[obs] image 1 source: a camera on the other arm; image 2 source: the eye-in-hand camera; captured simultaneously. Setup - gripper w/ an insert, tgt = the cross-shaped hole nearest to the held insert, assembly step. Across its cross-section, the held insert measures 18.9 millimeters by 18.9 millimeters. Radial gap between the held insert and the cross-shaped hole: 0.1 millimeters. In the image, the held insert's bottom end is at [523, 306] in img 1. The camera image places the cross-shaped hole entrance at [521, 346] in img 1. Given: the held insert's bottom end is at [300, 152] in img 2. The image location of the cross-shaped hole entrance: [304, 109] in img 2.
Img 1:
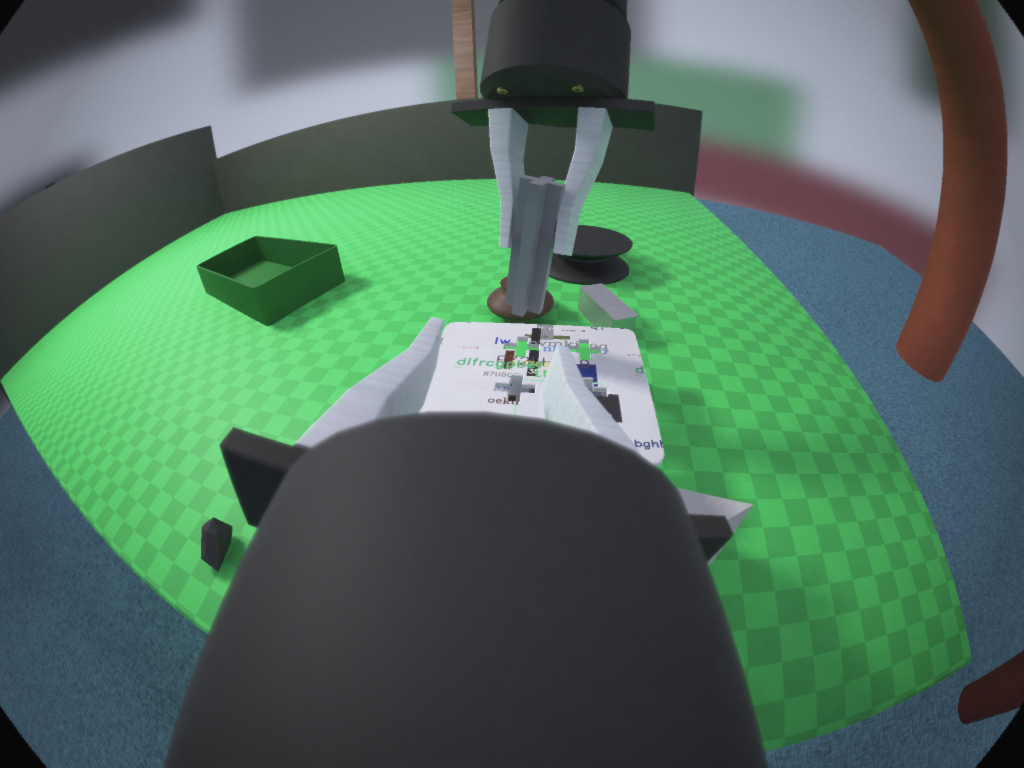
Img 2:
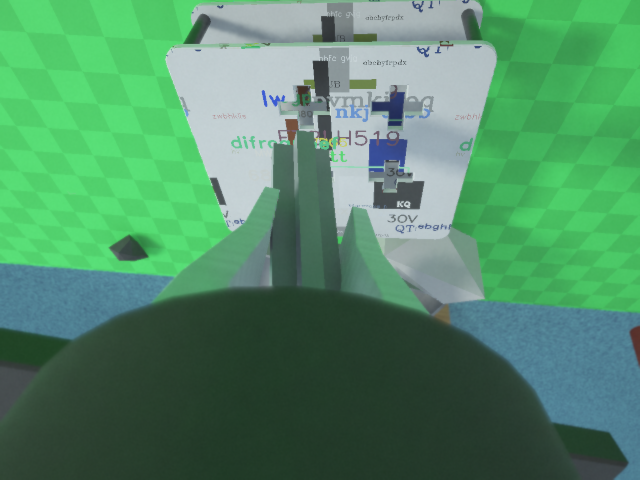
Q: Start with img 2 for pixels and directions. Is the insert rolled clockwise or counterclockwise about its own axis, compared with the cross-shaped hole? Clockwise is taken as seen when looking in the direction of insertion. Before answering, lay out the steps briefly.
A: Across its tip, its midline runs from [272, 149] to [327, 156]
Matched to the cross-shaped hole, that would run from [272, 155] to [327, 150]
So it's rolled about 16° clockwise
Answer: clockwise
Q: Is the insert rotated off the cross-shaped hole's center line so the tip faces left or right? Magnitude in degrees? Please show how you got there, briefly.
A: Tip at [300, 152]
50 mm back along its center line: [305, 280]
If it were straight, that would be at [278, 275]
The difference has a component of 27.7 px right
At about 3.7 px/mm, that's 27.7 / 3.7 = 7.5 mm
Its tail end leans asin(7.5 / 50) = 9° that way, so its tip points left
Answer: left, 9°
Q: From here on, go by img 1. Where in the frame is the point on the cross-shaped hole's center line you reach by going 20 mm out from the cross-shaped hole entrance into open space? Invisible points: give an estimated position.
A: [521, 314]
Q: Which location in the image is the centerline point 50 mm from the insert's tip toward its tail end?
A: [537, 213]
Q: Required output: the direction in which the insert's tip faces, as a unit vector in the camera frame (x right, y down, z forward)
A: [-0.11, 0.74, 0.67]
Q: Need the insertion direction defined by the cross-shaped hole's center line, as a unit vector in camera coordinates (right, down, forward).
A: [0.03, 0.79, 0.62]
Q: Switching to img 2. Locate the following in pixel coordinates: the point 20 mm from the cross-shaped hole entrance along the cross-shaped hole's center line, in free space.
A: [298, 143]
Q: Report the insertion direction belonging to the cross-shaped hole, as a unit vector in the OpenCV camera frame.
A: [0.08, -0.79, 0.61]
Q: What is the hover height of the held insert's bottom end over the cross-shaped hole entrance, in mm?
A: 24.8 mm
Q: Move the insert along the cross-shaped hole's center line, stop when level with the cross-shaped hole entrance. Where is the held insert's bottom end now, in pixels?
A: [308, 109]
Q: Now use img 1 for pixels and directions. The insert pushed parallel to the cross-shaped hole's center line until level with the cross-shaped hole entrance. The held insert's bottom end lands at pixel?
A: [524, 346]
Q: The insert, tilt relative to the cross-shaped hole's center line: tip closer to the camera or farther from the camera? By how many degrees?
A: farther, 4°
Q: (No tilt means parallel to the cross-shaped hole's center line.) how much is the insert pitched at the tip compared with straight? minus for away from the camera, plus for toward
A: -4°
